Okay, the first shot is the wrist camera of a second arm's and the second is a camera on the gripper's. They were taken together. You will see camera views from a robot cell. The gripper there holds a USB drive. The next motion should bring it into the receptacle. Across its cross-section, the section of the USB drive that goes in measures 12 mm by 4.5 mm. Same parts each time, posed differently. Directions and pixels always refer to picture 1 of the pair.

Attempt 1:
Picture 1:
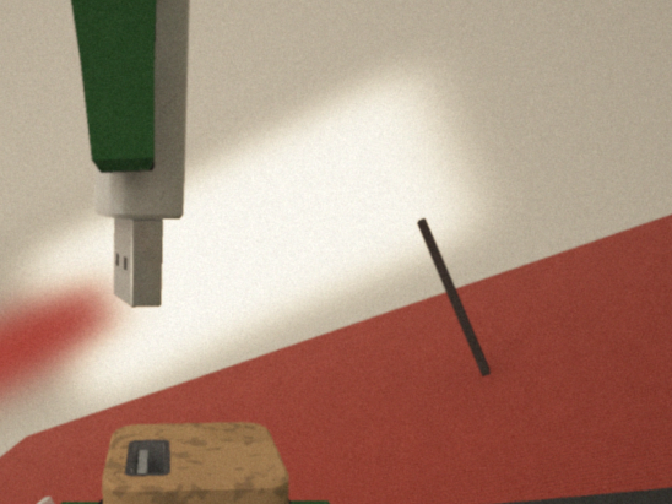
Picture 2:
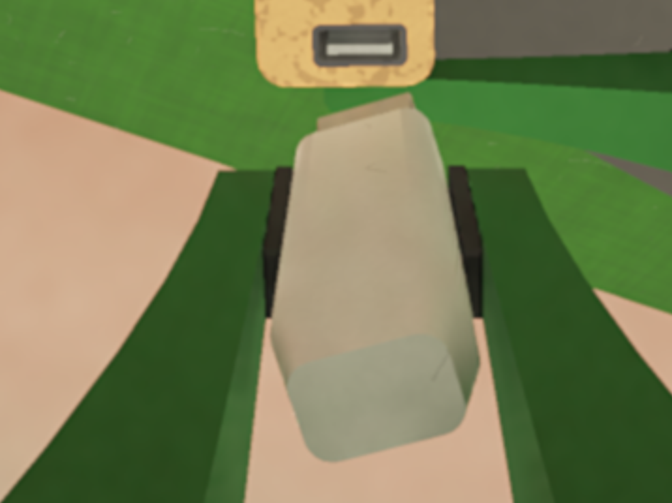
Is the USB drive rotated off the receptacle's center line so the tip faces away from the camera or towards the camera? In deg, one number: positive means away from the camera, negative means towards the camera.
0
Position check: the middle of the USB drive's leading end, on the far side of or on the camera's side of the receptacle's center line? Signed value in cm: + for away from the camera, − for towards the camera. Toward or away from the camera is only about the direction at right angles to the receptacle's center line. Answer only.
-0.10
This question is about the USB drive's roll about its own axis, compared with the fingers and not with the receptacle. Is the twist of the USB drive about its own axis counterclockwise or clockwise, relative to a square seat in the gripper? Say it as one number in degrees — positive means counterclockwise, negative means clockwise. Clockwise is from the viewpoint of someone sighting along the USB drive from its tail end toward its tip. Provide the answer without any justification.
16

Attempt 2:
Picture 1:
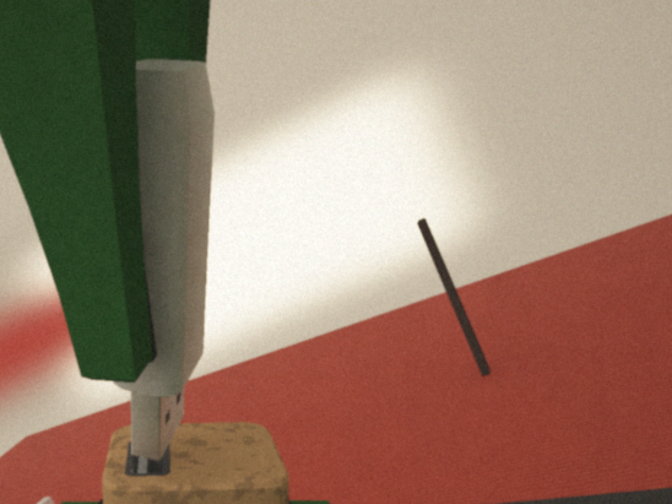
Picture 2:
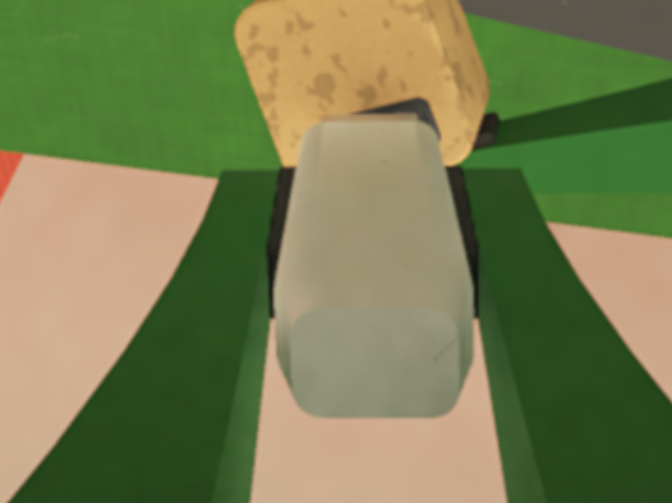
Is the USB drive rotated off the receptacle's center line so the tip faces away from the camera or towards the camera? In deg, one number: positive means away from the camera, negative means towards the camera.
16
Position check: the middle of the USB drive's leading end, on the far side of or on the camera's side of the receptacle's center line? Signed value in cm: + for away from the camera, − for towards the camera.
0.05
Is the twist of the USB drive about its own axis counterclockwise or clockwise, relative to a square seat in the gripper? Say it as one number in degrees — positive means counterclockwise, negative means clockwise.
0

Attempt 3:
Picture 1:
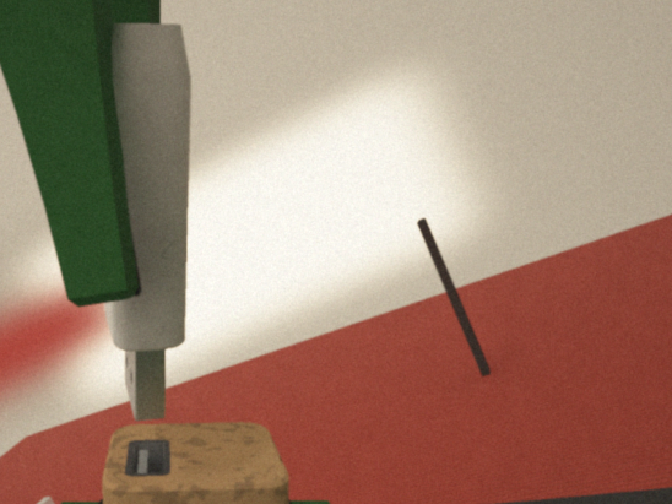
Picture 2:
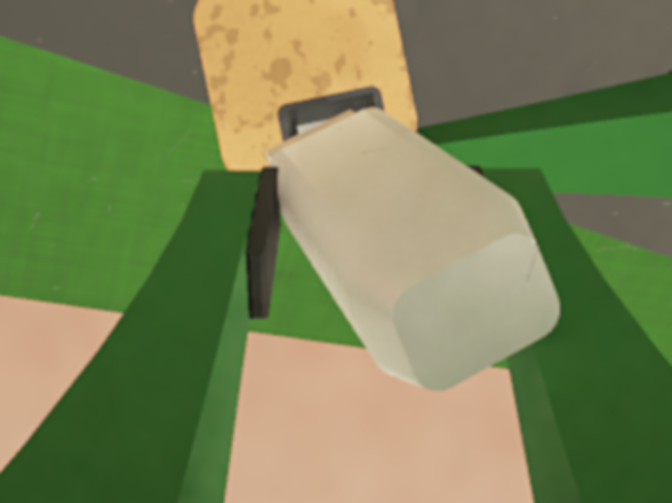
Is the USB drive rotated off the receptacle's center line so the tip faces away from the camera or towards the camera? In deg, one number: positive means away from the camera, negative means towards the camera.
13
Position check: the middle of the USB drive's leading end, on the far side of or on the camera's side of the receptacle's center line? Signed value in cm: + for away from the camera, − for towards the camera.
0.27
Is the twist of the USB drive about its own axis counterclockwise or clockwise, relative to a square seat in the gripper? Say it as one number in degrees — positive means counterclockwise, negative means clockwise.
21

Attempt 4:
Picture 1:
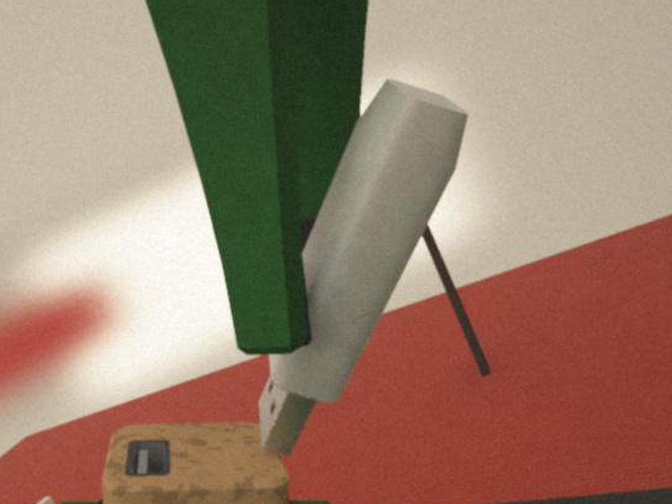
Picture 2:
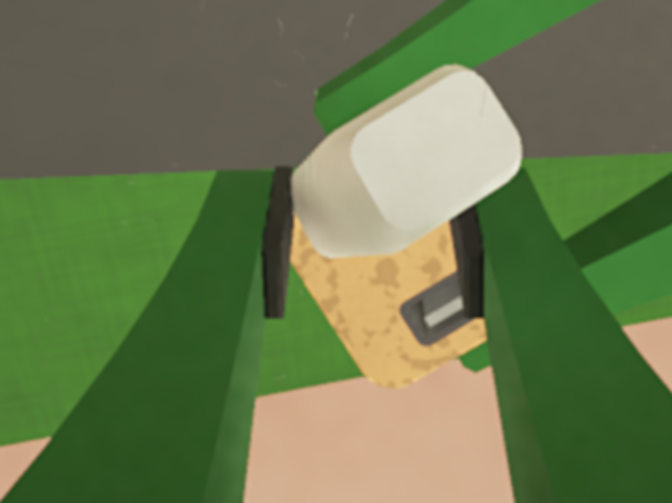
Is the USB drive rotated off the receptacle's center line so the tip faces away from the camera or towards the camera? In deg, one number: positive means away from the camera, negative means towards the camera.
20
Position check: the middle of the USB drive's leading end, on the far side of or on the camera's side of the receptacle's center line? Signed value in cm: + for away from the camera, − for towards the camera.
0.53
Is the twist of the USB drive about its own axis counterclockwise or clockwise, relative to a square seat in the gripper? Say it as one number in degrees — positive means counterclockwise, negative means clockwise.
31
